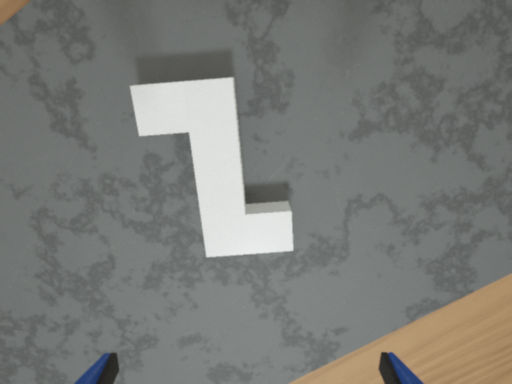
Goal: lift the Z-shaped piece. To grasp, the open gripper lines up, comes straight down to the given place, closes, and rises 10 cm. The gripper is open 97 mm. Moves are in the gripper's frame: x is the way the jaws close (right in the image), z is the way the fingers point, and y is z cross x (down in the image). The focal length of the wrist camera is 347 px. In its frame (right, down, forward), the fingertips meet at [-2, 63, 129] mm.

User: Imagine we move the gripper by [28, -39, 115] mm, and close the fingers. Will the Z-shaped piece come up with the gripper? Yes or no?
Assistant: No

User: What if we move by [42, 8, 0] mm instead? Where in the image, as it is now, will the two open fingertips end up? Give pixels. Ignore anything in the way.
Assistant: [233, 377] and [486, 376]

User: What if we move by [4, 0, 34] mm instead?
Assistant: [154, 302] and [362, 302]

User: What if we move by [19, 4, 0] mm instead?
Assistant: [169, 369] and [426, 368]

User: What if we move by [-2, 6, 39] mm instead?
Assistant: [145, 307] and [346, 307]

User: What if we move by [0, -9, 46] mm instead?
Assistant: [150, 271] and [349, 272]

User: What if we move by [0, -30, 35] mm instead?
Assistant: [139, 244] and [360, 245]

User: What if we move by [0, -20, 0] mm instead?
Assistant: [111, 315] and [386, 315]
